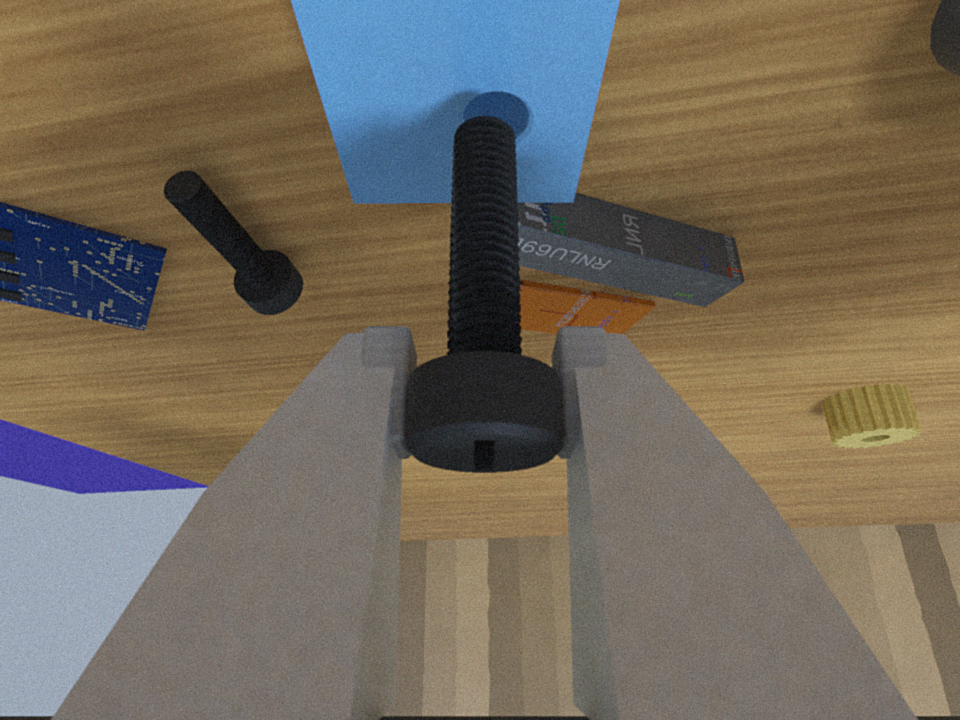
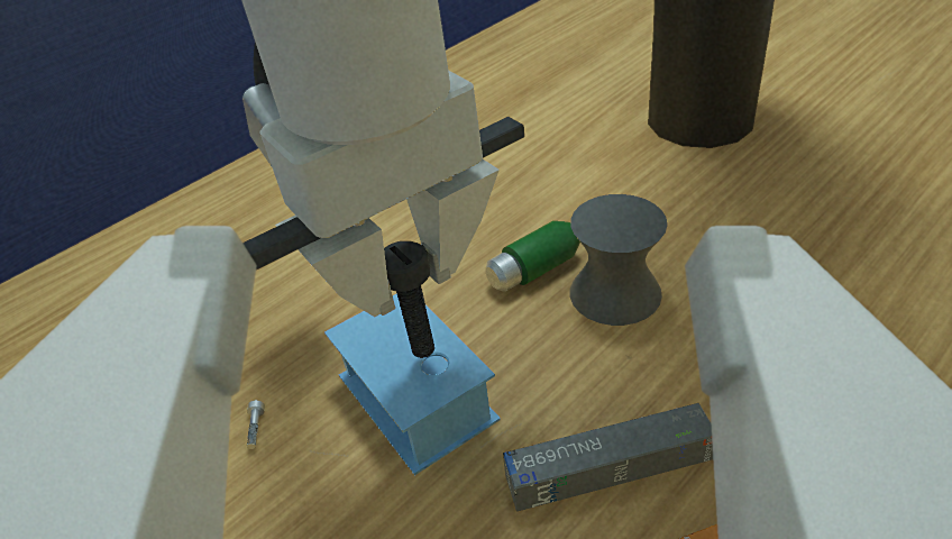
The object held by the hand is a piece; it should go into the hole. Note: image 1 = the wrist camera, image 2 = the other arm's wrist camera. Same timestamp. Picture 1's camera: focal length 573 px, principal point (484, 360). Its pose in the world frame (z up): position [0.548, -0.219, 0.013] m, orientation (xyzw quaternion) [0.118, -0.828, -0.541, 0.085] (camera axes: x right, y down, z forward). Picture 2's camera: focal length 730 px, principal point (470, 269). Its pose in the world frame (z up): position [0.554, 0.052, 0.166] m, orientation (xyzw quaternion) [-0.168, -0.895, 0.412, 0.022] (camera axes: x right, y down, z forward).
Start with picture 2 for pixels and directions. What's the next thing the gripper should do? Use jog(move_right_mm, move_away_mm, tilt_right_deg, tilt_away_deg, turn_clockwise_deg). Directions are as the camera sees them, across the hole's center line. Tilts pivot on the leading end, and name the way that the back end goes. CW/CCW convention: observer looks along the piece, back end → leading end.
jog(3.3, -2.3, 1, -1, 0)
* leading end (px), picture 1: (484, 138)
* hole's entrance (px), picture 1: (496, 122)
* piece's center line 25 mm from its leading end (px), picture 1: (484, 272)
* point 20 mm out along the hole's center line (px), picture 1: (498, 219)
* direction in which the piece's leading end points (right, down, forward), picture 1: [0.00, -0.91, 0.42]
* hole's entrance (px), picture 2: (434, 363)
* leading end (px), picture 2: (423, 349)
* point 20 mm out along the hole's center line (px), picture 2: (427, 330)
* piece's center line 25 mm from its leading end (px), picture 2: (412, 306)
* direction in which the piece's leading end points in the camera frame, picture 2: [0.12, 0.75, 0.65]
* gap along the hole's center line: 7.1 mm
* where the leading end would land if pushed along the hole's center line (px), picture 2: (425, 361)
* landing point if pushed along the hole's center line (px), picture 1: (483, 105)
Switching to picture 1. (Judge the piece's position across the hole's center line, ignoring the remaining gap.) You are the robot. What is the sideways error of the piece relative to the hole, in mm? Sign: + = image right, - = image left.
-2.0 mm
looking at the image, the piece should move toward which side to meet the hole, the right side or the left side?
the right side
